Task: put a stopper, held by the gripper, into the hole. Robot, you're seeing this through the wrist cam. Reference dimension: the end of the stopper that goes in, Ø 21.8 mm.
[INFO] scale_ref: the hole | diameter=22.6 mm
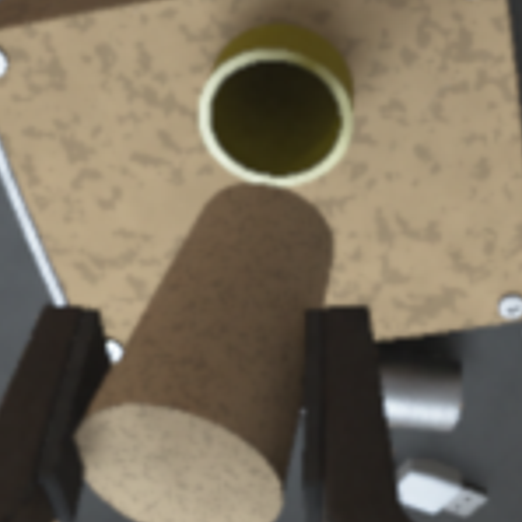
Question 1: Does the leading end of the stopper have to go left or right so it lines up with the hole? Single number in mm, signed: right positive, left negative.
-2.2
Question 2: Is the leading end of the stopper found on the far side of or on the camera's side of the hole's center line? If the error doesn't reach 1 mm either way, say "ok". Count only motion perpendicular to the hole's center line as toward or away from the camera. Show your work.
Leading end at (265, 241), hole at (274, 120)
Gap along the axis ≈ 27.1 mm
Pushed straight in, it lands at (283, 145)
Its miss has a component of 22.7 px away from the camera
Scale that way ≈ 5.18 px/mm
Offset = 22.7 / 5.18 = 4.4 mm
=> far side
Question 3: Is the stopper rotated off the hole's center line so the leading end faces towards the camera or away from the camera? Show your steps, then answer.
If it were straight, the stopper would be seen about 37° from end-on
It's seen about 39° from end-on
Its tail end leans 39 - 37 = 2° away from the camera, so its leading end points towards the camera
=> towards
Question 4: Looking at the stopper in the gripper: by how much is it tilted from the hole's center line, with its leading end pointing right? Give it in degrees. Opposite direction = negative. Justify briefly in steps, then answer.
Leading end at (265, 241)
30 mm back along its center line: (208, 390)
If it were straight, that would be at (237, 391)
The difference has a component of 28.4 px left
At about 8.6 px/mm, that's 28.4 / 8.6 = 3.3 mm
Its tail end leans asin(3.3 / 30) = 6° that way, so its leading end points right
=> 6
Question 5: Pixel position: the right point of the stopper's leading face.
(333, 259)
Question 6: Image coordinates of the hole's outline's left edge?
(208, 106)
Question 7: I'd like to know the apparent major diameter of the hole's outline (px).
136 px
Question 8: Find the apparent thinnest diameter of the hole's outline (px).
118 px
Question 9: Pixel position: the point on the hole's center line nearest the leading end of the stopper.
(254, 213)
